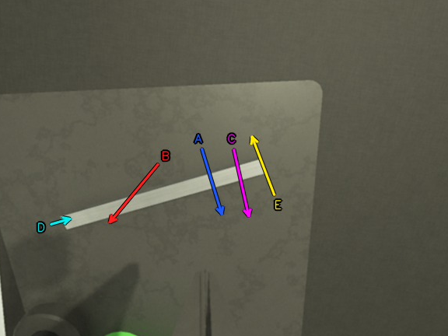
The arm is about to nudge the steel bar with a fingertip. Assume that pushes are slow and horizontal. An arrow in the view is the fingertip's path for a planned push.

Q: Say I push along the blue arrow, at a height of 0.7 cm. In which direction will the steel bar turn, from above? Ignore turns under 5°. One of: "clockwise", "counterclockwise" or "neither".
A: clockwise
